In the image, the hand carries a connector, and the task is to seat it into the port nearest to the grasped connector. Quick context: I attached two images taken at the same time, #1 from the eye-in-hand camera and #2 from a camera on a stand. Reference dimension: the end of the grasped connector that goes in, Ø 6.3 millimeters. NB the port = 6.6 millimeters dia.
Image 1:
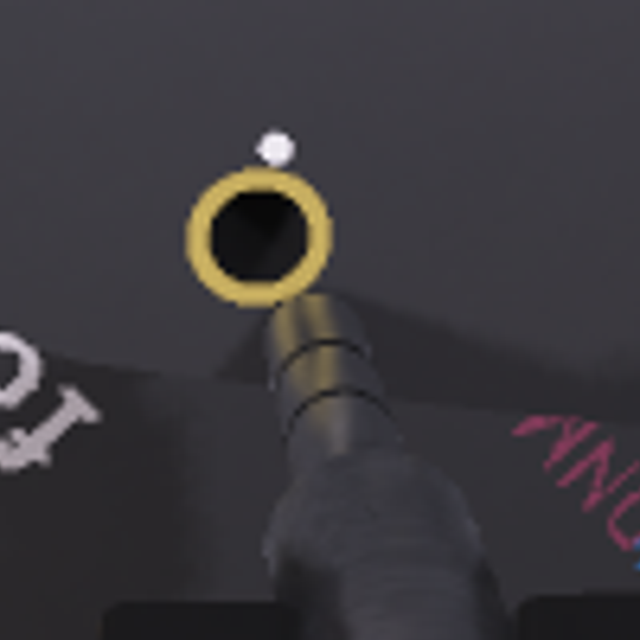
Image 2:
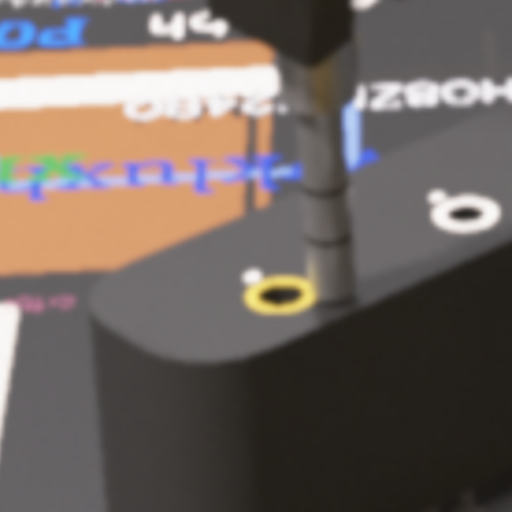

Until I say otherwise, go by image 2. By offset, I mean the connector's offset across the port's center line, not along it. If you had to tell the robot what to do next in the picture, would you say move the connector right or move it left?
I'd say move it left.

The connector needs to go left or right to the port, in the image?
Left

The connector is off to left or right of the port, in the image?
Right

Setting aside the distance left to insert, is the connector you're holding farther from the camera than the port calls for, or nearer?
Nearer
